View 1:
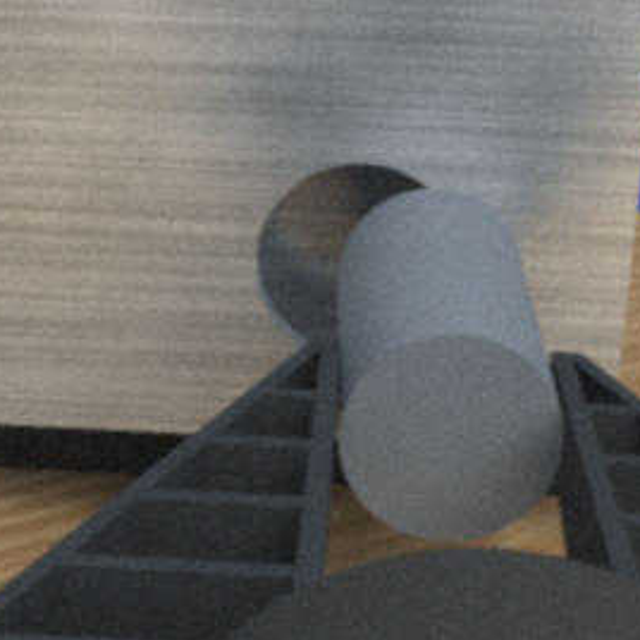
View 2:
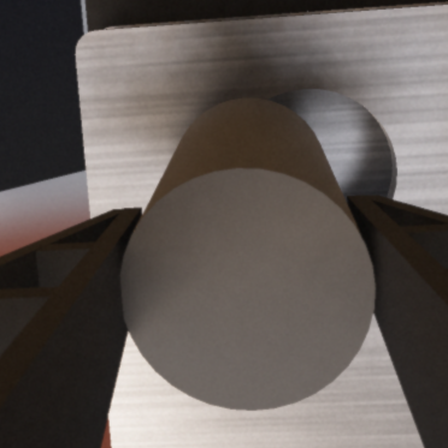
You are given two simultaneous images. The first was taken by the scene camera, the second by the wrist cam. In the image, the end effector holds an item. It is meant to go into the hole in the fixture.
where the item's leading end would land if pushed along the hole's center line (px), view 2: (249, 172)
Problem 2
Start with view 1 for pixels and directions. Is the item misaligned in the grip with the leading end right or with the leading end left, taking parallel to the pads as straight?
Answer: left
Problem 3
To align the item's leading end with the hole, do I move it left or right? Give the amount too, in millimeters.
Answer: 11 mm left
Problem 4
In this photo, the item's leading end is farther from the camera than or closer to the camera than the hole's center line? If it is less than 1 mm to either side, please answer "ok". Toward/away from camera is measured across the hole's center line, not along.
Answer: farther
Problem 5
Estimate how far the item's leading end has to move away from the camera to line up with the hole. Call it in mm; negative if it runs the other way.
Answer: -2
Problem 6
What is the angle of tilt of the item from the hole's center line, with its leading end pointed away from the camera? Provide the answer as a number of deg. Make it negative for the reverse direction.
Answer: -0.1
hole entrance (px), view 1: (359, 266)
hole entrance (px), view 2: (308, 175)
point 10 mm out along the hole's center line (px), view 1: (358, 286)
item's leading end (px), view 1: (430, 277)
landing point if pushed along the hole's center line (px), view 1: (430, 276)
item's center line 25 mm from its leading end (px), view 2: (248, 204)
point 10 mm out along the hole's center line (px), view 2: (313, 186)
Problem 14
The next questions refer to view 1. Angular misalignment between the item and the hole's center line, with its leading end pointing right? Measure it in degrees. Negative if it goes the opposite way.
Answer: -1.6
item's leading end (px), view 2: (249, 173)
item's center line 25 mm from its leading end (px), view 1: (437, 330)
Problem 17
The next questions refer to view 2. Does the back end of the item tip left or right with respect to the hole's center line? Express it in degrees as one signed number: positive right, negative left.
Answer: -1.6
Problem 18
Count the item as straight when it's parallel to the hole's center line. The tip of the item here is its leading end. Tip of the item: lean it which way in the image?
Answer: Left
